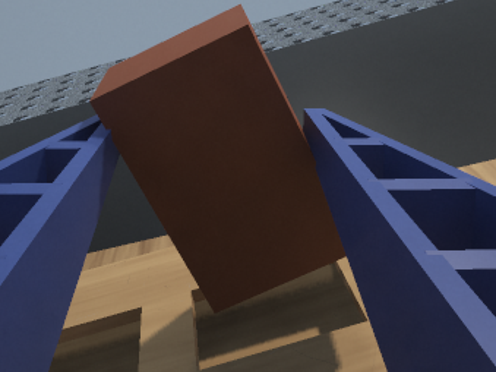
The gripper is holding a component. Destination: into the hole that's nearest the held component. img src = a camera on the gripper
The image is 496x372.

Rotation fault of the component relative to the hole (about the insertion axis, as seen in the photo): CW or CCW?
CW
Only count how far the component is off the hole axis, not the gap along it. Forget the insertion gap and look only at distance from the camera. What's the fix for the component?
Move it toward the camera.
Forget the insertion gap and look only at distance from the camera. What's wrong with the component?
Too far from the camera.
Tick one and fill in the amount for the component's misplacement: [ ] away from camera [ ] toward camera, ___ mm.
Away from camera, 0.9 mm
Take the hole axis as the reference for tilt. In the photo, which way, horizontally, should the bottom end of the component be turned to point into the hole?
Left
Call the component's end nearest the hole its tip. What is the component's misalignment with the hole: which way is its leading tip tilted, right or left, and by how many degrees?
Right, 13 degrees
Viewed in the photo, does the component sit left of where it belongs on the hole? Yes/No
No
